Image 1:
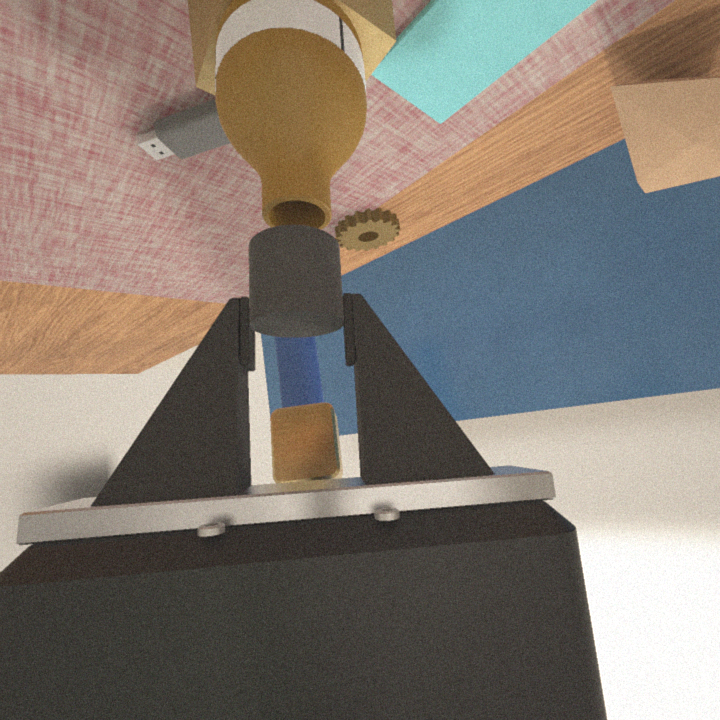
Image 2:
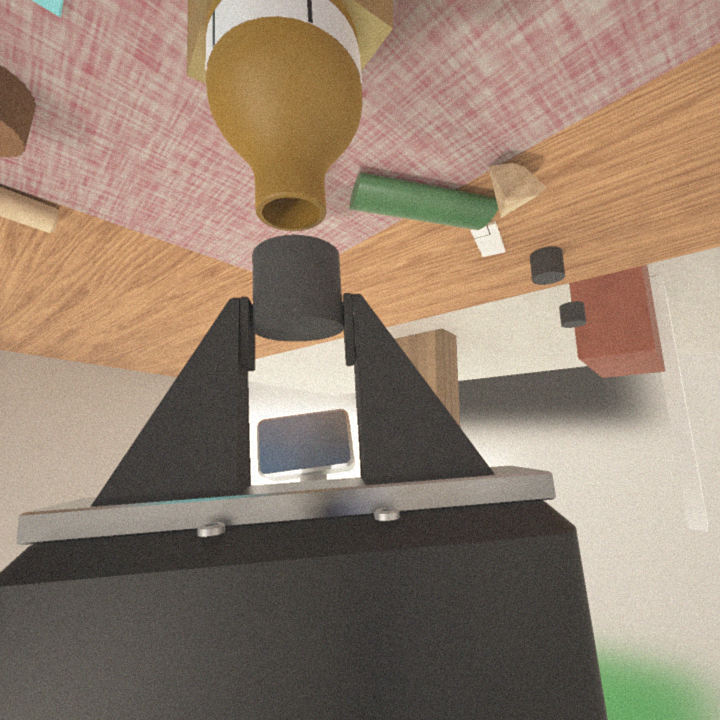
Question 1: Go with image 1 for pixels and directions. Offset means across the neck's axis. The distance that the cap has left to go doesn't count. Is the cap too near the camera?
Yes
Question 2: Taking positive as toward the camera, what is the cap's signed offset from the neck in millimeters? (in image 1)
+3 mm
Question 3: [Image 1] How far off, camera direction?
3 mm too close to the camera.
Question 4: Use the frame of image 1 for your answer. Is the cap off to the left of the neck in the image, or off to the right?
It's off to the left.
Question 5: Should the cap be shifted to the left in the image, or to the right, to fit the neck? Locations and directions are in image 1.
It should be shifted to the right.
